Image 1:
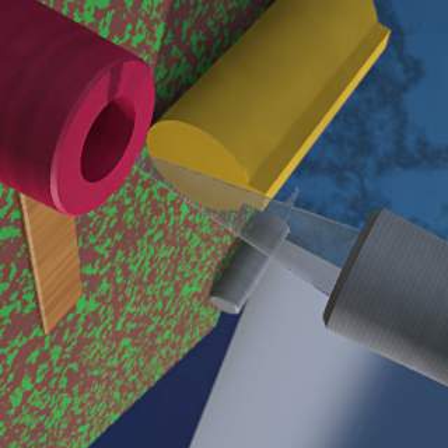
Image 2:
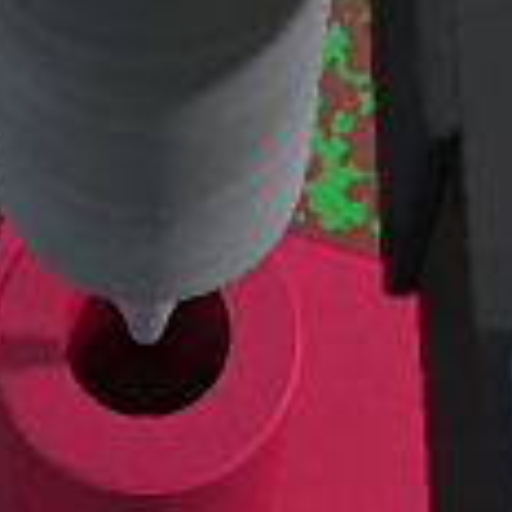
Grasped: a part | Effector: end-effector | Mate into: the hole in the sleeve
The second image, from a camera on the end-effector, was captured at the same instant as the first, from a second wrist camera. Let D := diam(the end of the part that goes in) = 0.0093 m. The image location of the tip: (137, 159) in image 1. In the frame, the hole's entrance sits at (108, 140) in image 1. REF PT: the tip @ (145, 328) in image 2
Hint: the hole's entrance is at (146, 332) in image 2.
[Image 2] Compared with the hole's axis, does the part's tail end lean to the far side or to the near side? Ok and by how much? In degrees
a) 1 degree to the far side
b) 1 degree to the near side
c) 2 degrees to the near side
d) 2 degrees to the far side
d

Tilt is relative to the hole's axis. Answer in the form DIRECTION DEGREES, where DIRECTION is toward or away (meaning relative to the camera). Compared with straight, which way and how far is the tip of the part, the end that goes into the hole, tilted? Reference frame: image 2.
toward 2

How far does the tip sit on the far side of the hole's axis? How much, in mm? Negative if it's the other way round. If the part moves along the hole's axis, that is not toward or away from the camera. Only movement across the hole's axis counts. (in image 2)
-1.0
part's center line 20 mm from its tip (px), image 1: (304, 243)
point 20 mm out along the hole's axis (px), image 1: (275, 228)
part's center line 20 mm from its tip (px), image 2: (147, 200)
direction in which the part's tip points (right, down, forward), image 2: [-0.02, 0.57, 0.82]
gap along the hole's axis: 3.8 mm
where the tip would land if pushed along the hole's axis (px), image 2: (145, 347)
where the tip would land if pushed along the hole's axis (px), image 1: (104, 142)
